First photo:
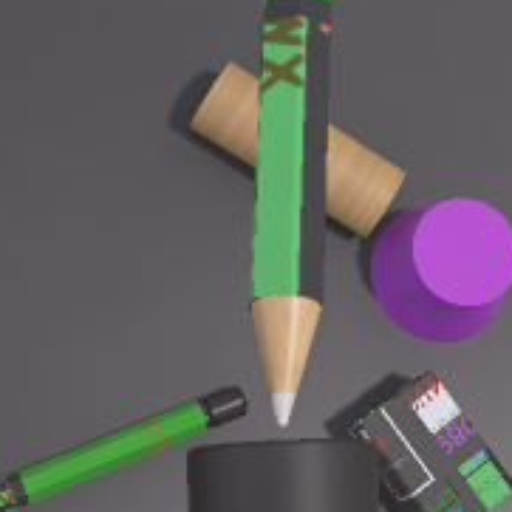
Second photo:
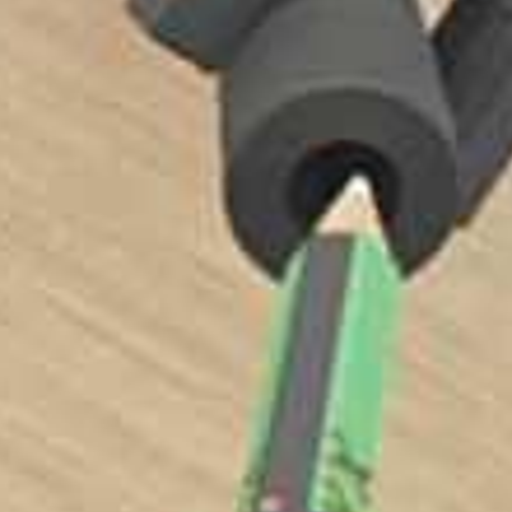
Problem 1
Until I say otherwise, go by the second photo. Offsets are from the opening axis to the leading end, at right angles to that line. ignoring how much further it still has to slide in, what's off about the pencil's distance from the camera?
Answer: it's too close
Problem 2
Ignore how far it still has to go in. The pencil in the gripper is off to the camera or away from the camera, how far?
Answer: To the camera, 1 mm.
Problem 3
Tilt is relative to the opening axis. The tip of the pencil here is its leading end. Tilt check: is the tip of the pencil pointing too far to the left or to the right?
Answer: right
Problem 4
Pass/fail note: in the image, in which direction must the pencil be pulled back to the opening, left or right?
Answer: Left
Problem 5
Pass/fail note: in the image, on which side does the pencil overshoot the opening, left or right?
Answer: Right
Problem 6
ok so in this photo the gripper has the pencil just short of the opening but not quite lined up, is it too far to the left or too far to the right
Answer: too far to the right
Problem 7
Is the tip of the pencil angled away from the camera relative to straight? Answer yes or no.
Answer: no
